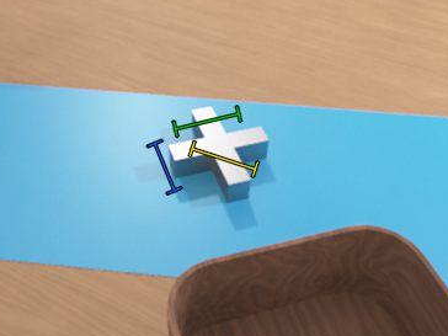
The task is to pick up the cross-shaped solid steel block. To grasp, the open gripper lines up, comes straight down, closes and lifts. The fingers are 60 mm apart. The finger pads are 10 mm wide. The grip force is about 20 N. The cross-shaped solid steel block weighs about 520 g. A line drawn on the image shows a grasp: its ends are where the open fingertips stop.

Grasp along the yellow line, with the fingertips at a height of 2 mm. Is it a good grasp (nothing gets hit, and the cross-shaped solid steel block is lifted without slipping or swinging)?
Yes
